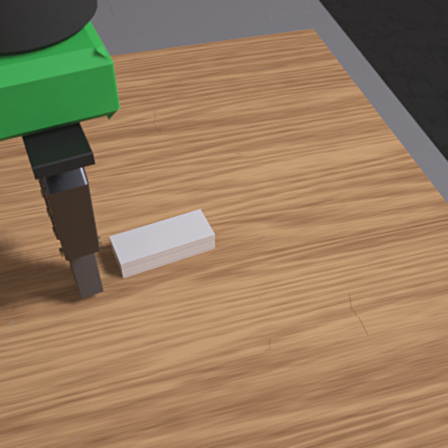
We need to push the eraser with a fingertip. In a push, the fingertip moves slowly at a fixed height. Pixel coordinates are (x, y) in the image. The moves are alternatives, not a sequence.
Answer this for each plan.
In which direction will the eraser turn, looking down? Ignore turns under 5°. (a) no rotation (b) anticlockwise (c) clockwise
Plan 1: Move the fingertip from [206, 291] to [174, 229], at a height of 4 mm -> b
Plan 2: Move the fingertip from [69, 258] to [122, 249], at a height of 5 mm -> a
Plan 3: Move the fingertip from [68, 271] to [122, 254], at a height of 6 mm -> a
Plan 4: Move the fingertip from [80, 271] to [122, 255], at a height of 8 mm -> a
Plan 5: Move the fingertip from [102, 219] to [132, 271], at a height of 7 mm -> b
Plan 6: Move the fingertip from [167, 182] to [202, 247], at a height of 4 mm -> c
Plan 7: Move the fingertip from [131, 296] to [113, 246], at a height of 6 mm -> c
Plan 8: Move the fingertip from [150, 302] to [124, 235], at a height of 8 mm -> c
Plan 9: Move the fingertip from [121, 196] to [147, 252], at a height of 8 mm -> b
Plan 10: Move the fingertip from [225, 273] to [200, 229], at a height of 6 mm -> b
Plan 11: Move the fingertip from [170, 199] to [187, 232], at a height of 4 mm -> c
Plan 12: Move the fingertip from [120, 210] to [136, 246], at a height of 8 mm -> b
